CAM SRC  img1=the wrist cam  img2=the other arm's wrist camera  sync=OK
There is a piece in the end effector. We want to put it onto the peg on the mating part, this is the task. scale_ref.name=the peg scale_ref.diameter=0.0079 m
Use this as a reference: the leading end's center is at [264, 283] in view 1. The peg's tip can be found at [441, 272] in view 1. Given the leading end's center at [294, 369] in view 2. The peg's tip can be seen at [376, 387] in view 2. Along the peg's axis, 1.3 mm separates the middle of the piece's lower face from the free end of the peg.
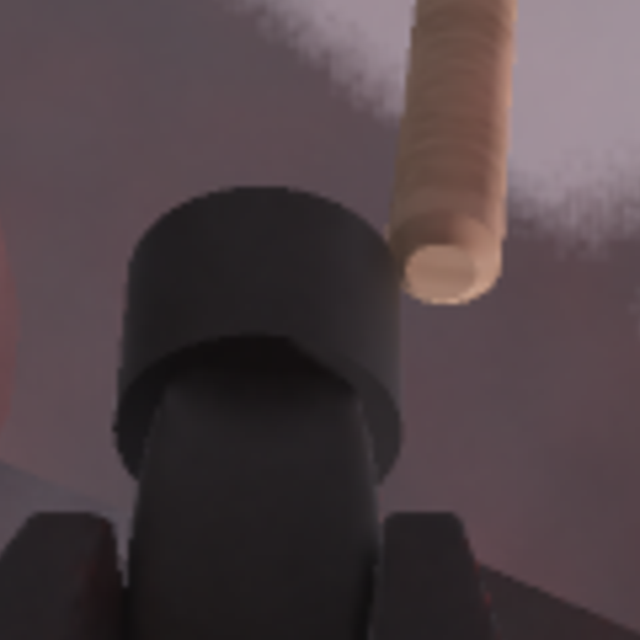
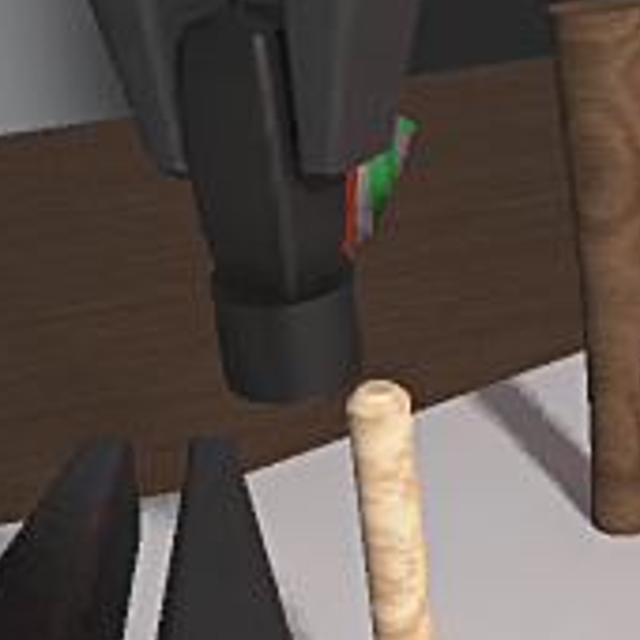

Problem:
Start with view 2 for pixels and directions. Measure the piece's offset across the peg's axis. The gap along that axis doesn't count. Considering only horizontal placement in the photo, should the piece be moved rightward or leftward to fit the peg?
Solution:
It should be moved rightward.

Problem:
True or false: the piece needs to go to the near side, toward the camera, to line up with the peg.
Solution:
True

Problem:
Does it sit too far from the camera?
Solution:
Yes.

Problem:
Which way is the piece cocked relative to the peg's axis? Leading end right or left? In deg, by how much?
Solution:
0°

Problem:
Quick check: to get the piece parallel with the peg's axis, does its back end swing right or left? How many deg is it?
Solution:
0°

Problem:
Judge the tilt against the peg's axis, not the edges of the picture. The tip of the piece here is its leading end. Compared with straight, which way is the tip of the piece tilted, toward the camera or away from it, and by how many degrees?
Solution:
Away from the camera, 8°

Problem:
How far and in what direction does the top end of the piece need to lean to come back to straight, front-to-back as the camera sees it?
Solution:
8° away from the camera

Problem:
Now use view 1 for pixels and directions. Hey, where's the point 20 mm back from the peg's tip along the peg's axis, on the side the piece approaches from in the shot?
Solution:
[423, 474]

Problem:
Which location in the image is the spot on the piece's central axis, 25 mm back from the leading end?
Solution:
[253, 577]

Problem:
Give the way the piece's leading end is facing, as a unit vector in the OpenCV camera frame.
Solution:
[-0.07, -0.71, 0.70]

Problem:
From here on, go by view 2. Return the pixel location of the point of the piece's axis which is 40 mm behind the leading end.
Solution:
[254, 63]

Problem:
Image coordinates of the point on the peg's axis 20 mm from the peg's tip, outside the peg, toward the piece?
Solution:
[359, 232]

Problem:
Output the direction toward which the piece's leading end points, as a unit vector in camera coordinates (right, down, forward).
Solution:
[0.09, 0.87, 0.48]

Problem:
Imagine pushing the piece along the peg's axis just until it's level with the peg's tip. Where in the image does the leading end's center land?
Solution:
[295, 378]

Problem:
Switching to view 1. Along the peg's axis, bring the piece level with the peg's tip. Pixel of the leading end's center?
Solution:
[266, 271]
